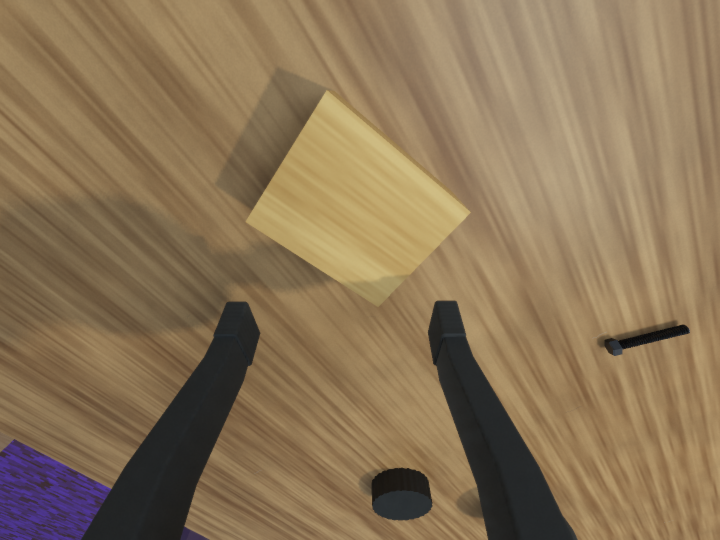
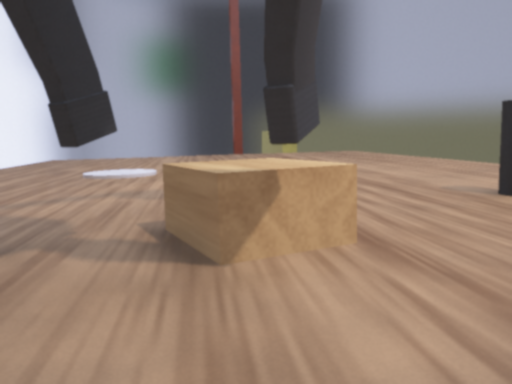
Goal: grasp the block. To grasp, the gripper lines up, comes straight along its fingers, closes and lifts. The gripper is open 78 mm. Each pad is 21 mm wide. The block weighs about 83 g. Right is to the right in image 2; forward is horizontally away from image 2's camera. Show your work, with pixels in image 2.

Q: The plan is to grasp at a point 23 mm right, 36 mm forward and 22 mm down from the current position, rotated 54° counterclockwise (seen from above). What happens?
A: Open fingertips: [162, 191] and [318, 178]
Their height above the table: 23 mm
Way in: clear.
The fingers overlap it by 12 mm from their tips.
Width at the pads: 60 mm
Once gripped, the pads press on it head-on.
Weight: about 83 g
Center of mass: [251, 200]
The pads can hold that.
Answer: It's held firmly, and lifts cleanly.
